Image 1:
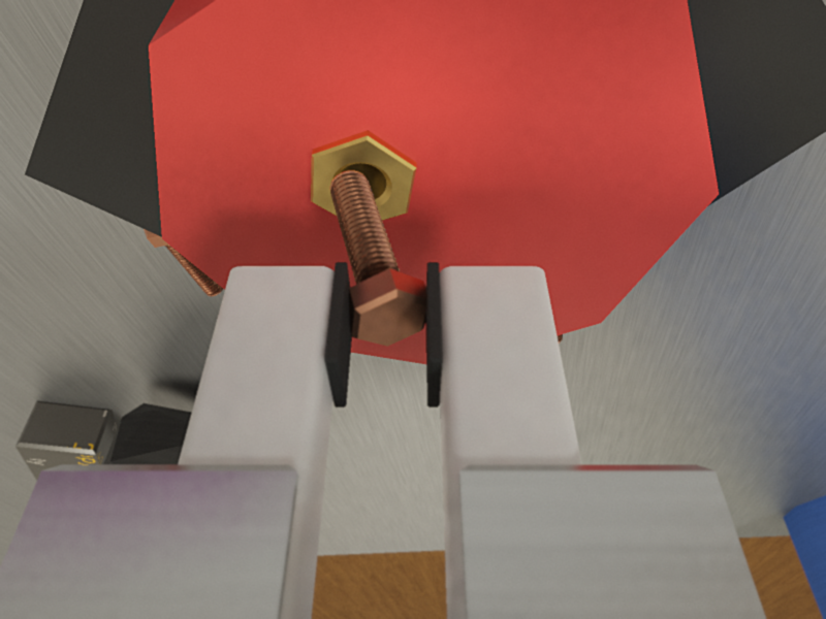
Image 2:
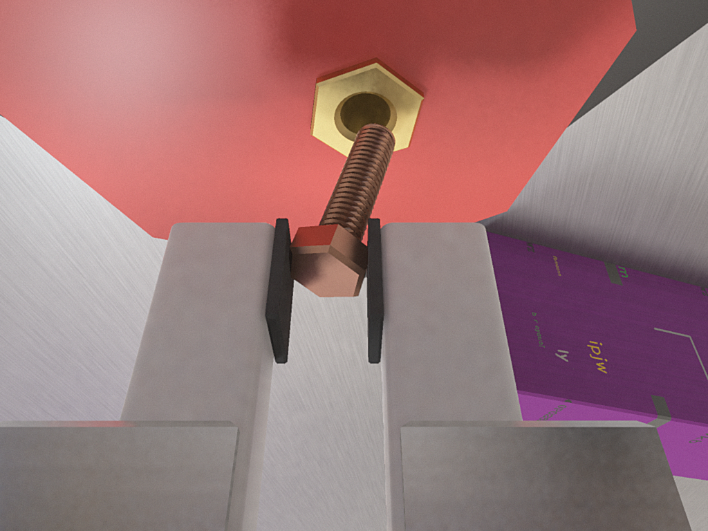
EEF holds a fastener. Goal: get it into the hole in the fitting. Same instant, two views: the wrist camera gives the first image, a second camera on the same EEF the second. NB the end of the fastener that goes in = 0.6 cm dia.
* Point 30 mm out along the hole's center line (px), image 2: (368, 279)
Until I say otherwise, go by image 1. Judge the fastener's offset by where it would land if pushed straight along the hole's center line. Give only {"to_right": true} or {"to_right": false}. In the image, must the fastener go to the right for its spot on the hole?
{"to_right": true}
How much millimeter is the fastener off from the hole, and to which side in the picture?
2.0 mm to the left
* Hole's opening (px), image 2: (365, 118)
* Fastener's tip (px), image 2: (376, 138)
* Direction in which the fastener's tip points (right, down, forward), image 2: [0.26, -0.75, 0.60]
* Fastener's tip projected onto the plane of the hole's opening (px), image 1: (349, 176)
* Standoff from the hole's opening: 0.0022 m
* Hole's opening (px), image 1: (361, 186)
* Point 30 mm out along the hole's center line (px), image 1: (348, 346)
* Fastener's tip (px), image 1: (348, 186)
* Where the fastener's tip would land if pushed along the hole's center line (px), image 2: (376, 129)
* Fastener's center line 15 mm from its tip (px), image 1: (371, 256)
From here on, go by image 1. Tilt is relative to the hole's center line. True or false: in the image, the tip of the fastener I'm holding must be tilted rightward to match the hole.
True
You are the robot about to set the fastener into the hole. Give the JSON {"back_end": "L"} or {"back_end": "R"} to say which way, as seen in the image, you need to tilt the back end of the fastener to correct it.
{"back_end": "L"}
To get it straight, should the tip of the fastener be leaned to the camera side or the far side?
Lean it 3° to the camera side.
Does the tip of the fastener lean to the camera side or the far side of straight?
It leans to the far side, by 3°.
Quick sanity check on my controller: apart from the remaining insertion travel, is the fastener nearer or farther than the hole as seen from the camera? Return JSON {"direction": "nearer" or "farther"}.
{"direction": "nearer"}
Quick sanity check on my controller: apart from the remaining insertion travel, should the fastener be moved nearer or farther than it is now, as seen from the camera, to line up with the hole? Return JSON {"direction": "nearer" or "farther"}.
{"direction": "farther"}
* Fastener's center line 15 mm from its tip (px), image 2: (349, 209)
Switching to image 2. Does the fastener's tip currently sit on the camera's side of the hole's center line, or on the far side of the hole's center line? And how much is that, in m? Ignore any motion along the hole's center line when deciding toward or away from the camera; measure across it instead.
0.0021 m to the far side
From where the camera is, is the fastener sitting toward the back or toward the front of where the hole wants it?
back
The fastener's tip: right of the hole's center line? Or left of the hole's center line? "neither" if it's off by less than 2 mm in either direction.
neither
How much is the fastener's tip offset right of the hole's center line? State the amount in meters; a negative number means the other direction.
0.0016
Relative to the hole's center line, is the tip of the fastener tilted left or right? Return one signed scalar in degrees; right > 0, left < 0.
15
